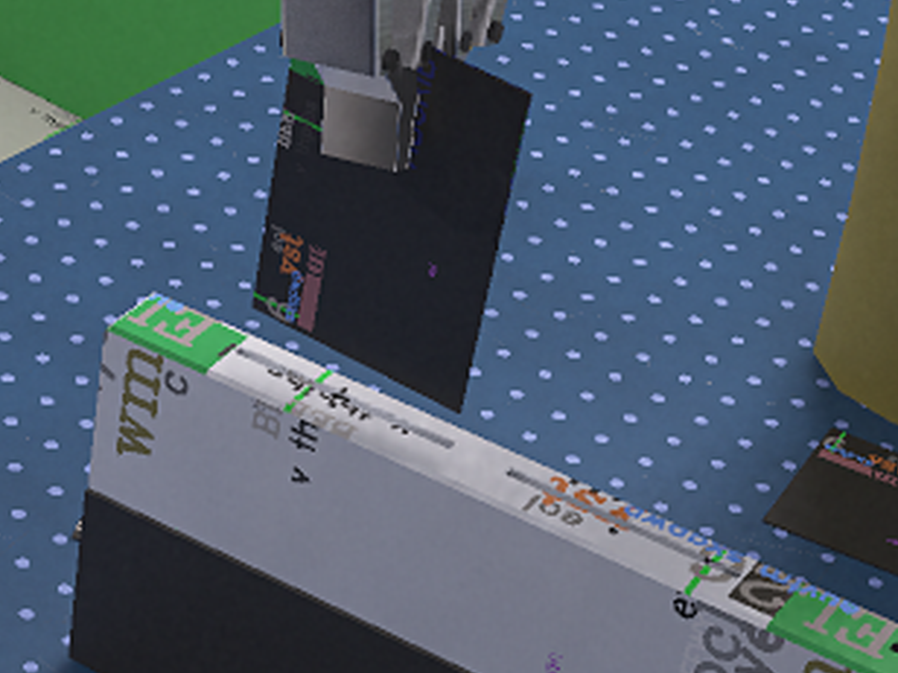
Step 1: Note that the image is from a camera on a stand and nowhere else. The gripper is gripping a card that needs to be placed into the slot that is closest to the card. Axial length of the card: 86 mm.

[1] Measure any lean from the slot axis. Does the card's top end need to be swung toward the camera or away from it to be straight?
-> The top end needs to be swung away from the camera.
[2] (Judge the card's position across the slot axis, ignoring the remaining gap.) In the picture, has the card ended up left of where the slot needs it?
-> No
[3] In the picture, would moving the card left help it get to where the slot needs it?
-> Yes
